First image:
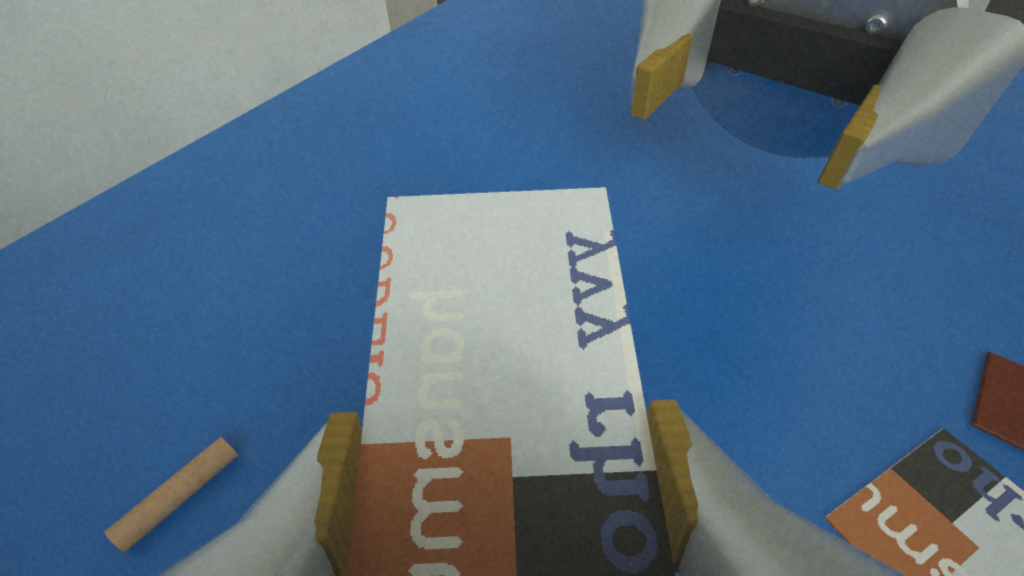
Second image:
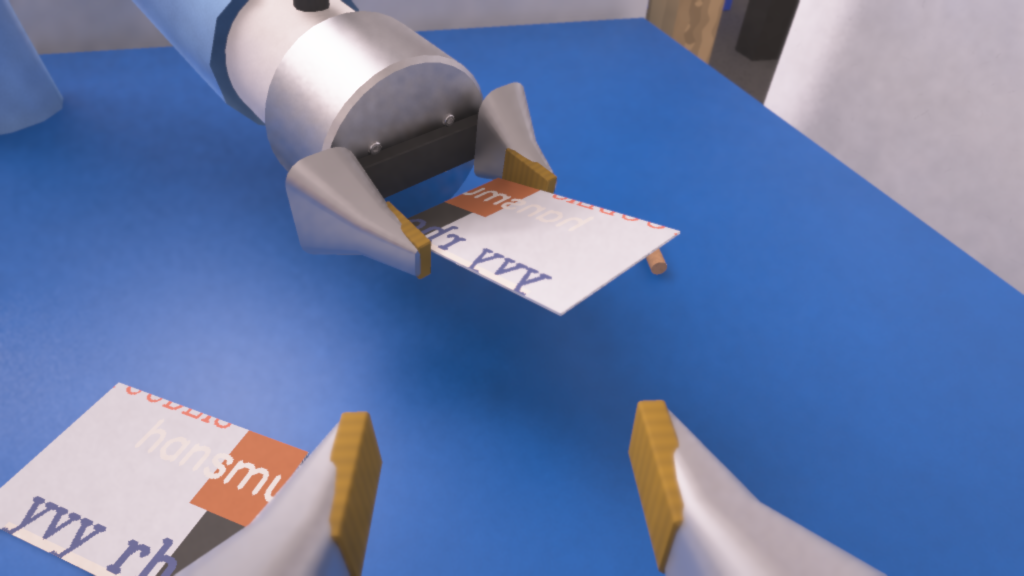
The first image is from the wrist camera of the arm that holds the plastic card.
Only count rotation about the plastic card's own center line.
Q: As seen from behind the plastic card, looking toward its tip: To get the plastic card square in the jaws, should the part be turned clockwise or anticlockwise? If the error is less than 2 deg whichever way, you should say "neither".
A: neither
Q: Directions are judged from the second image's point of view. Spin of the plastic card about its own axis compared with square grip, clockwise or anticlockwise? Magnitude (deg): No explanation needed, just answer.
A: clockwise, 1 deg
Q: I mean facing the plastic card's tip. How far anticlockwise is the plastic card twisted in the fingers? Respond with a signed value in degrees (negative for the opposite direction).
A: -1
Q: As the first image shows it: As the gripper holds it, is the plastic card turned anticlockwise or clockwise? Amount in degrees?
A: anticlockwise, 1 deg
